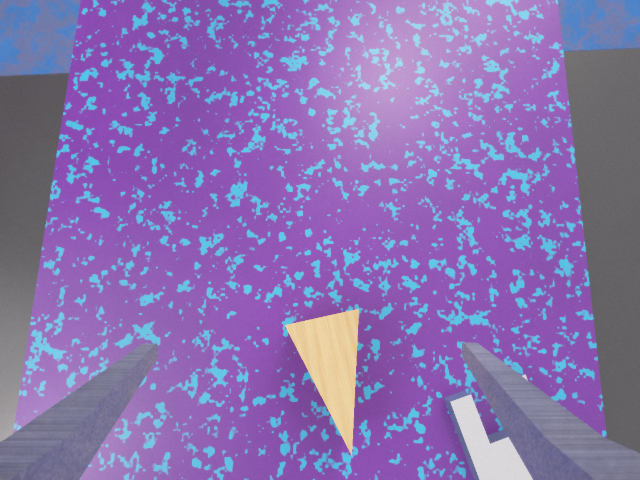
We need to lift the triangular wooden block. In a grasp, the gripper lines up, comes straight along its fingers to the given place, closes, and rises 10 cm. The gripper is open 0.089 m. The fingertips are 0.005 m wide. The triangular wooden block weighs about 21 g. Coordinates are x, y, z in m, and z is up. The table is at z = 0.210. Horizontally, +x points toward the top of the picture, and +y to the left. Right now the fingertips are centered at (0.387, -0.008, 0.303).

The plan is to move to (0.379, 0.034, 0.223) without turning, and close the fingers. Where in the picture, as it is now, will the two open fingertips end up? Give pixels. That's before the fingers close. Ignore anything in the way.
(134, 355) and (318, 354)

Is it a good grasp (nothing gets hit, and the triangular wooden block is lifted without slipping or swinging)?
No.

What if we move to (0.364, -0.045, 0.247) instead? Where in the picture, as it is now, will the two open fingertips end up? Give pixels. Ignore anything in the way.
(295, 397) and (507, 396)

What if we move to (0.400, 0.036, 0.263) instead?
(89, 308) and (313, 308)

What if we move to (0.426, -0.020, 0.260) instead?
(233, 246) and (446, 246)

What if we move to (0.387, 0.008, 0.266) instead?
(153, 342) and (386, 342)
